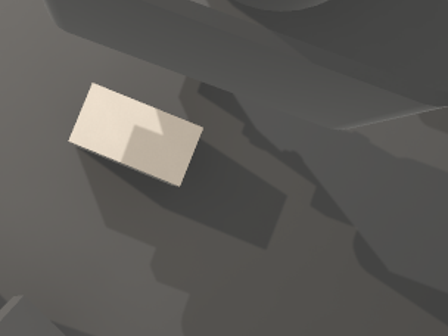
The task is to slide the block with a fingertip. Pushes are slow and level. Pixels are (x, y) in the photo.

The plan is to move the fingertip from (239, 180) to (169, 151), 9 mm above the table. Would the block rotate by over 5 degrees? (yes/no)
no
